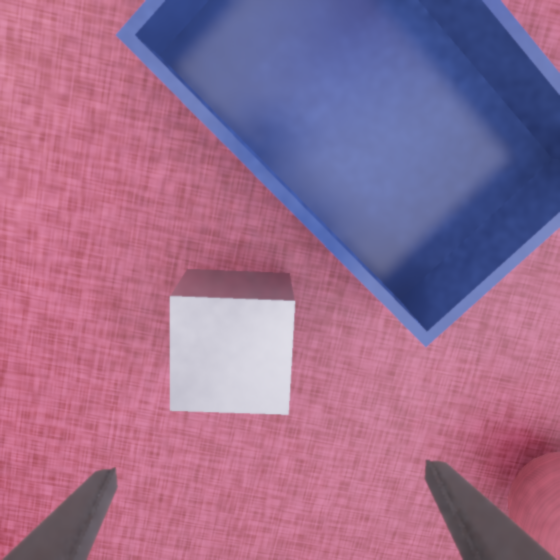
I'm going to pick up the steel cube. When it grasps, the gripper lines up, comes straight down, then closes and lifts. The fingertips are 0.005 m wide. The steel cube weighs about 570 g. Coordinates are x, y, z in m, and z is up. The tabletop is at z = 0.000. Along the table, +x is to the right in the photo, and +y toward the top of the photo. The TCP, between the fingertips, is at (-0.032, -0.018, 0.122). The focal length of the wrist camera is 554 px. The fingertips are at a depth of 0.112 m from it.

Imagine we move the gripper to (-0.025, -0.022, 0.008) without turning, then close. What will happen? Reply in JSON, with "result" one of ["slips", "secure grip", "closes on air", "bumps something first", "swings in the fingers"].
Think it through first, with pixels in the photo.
Open fingertips: (208, 321) and (362, 318)
Their height above the table: 0.008 m
Way in: a finger hits the steel cube at (196, 357).
Answer: {"result": "bumps something first"}

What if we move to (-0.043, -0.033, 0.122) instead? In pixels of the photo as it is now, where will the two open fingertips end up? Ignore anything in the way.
(67, 542) and (367, 534)

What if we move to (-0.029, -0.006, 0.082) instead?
(165, 348) and (398, 343)

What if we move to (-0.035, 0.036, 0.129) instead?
(64, 213) and (438, 207)
